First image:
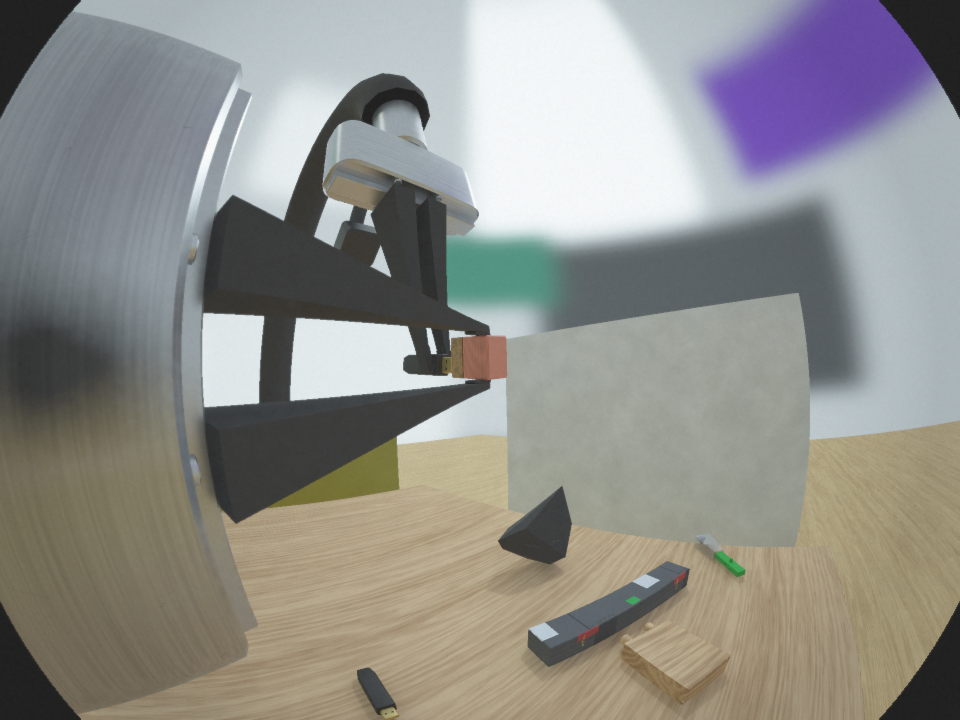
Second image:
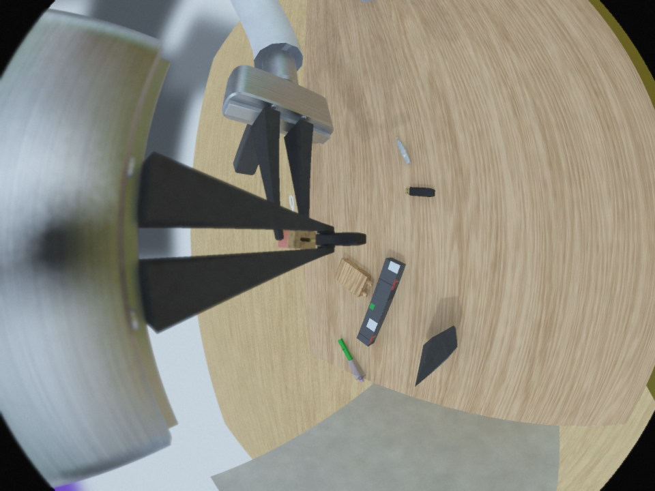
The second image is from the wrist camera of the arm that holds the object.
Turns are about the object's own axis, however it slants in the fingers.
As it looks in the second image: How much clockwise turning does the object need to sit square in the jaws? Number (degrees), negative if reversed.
-1
